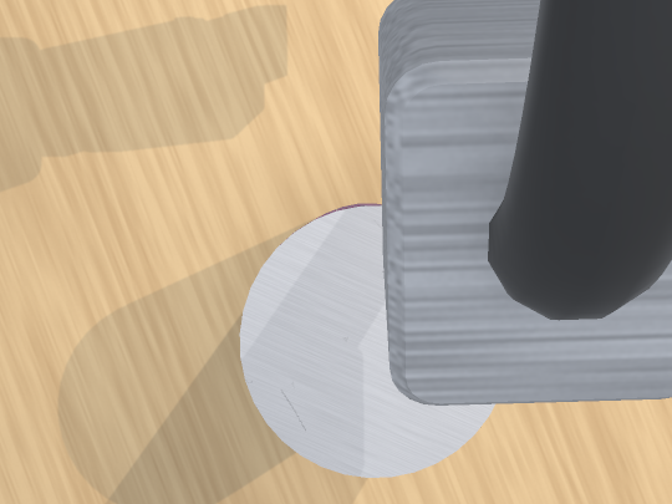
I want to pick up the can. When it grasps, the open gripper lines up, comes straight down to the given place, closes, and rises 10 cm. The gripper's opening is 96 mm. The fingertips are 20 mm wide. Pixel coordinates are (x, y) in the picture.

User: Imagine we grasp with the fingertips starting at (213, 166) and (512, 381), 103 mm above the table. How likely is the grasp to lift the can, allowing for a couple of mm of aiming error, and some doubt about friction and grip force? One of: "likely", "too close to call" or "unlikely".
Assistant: likely
